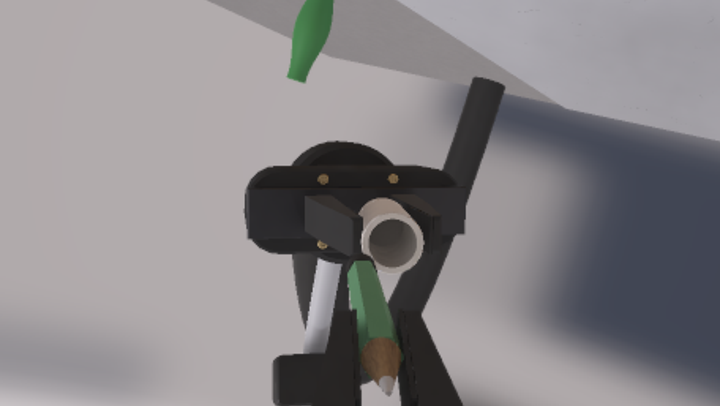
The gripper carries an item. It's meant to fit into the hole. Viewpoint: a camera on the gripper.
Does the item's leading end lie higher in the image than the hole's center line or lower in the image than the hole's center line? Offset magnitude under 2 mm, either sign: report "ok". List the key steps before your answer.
Leading end at (360,266), hole at (392,243)
Gap along the axis ≈ 2.4 mm
Pushed straight in, it lands at (360,265)
Its miss has a component of 21.8 px toward the bottom of the picture
Scale that way ≈ 2.78 px/mm
Offset = 21.8 / 2.78 = 7.8 mm
So: lower
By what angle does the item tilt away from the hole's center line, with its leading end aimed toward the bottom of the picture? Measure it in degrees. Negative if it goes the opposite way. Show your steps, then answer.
Leading end at (360,266)
50 mm back along its center line: (369,305)
If it were straight, that would be at (369,305)
The difference has a component of 0.0 px toward the top of the picture
At about 3.59 px/mm, that's 0.0 / 3.59 = 0.0 mm
Its back end leans asin(0.0 / 50) = 0° that way
So: 0
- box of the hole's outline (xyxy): [368, 219, 416, 267]
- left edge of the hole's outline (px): (368,243)
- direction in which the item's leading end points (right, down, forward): [-0.06, -0.03, 1.00]
